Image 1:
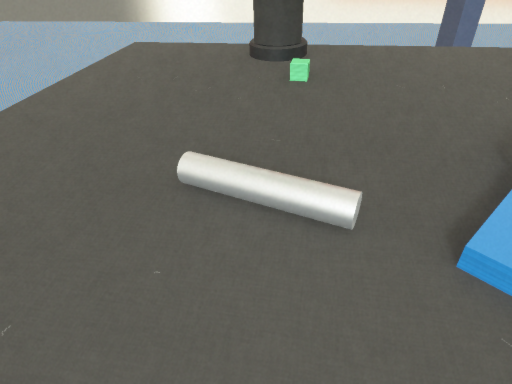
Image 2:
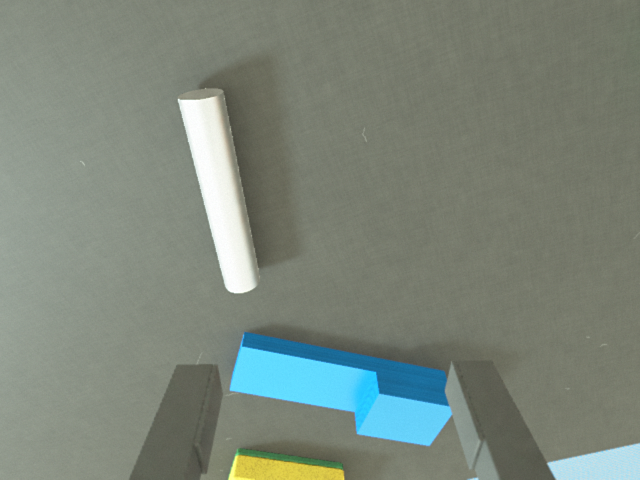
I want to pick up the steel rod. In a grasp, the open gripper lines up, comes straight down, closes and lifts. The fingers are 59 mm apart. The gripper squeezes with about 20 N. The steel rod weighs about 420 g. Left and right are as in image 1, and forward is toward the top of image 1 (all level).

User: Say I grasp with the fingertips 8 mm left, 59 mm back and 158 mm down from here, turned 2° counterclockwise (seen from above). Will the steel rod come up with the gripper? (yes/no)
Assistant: yes
